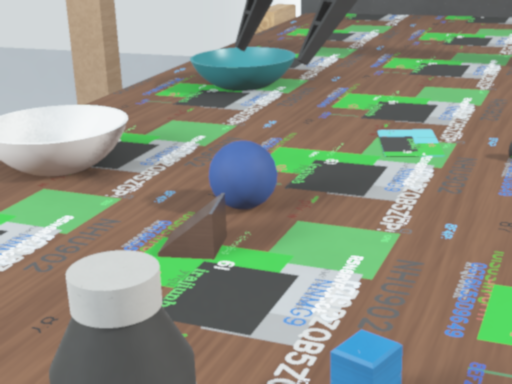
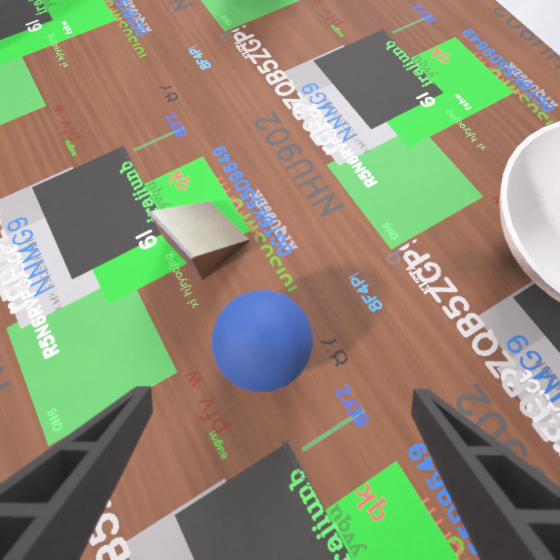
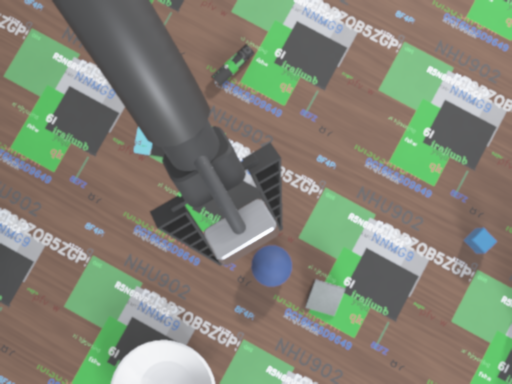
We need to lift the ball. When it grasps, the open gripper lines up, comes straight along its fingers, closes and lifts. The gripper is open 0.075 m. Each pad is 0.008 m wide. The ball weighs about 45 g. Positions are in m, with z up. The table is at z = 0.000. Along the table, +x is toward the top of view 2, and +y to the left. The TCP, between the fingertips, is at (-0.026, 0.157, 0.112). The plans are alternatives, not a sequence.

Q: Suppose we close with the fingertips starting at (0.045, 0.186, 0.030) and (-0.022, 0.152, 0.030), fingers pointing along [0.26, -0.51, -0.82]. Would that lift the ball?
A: Yes

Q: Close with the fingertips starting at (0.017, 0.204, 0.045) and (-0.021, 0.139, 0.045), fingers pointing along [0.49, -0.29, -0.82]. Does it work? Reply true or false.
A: false

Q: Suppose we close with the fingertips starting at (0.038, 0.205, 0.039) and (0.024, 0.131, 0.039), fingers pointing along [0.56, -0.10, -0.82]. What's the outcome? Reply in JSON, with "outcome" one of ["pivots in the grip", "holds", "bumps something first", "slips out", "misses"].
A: {"outcome": "slips out"}

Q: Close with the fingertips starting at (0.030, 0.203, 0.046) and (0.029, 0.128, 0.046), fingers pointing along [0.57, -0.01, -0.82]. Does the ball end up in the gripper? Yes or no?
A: No

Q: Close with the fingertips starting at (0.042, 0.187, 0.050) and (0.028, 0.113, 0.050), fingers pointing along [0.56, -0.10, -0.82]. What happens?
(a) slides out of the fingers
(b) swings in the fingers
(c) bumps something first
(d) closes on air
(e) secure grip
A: d

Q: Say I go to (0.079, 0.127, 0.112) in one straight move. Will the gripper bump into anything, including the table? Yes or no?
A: No

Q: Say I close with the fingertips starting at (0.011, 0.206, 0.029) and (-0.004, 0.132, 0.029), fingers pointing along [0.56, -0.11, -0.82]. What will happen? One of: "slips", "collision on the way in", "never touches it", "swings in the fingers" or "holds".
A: holds

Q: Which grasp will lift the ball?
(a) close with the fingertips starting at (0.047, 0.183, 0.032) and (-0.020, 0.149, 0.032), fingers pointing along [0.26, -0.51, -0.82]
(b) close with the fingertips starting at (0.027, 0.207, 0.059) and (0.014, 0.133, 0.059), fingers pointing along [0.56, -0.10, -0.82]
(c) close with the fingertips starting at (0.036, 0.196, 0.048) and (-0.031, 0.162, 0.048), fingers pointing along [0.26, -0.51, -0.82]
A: (a)
